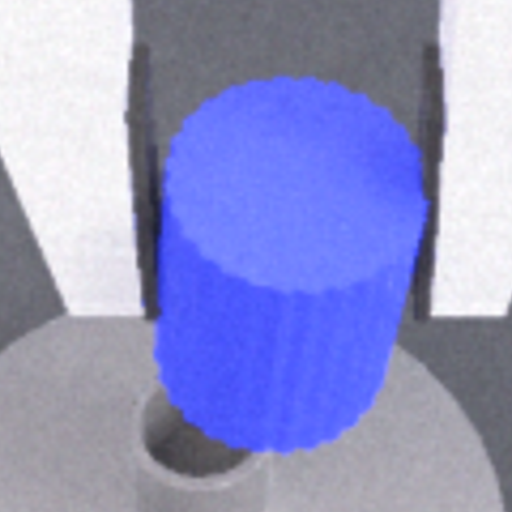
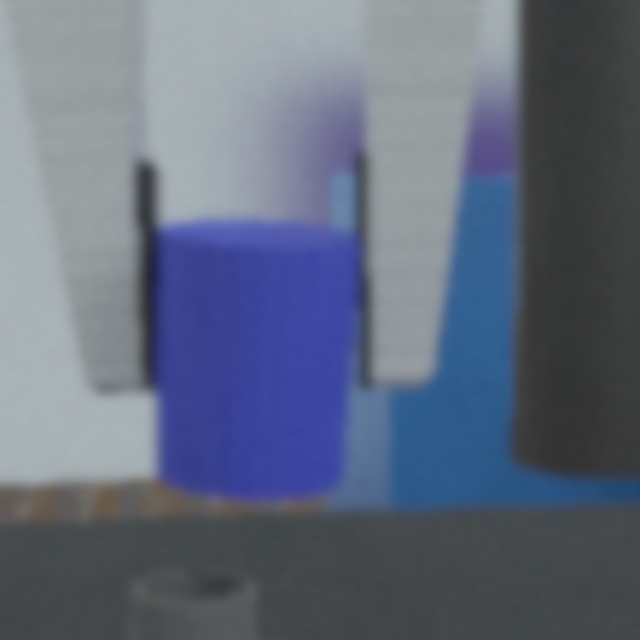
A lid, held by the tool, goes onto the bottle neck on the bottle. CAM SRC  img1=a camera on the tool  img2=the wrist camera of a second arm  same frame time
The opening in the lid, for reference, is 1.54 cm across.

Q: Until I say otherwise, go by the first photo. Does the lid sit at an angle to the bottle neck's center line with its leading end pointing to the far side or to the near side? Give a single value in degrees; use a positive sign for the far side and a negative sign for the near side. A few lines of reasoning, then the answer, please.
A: Leading end at (270, 349)
20 mm back along its center line: (290, 221)
If it were straight, that would be at (274, 203)
The difference has a component of 17.3 px to the near side
At about 9.79 px/mm, that's 17.3 / 9.79 = 1.8 mm
Its rear end leans asin(1.8 / 20) = 5° that way, so its leading end points to the far side
Answer: 5
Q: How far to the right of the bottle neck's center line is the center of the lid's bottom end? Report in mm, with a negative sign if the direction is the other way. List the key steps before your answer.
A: Leading end at (270, 349), bottle neck at (200, 425)
Gap along the axis ≈ 13.1 mm
Pushed straight on, it lands at (268, 432)
Its miss has a component of 67.8 px right
Scale that way ≈ 10.87 px/mm
Offset = 67.8 / 10.87 = 6.2 mm
Answer: 6.2
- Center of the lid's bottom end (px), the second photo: (248, 470)
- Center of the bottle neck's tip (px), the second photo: (193, 585)
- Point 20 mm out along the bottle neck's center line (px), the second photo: (189, 405)
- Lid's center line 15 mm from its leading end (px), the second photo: (255, 332)
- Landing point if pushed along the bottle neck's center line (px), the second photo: (249, 588)
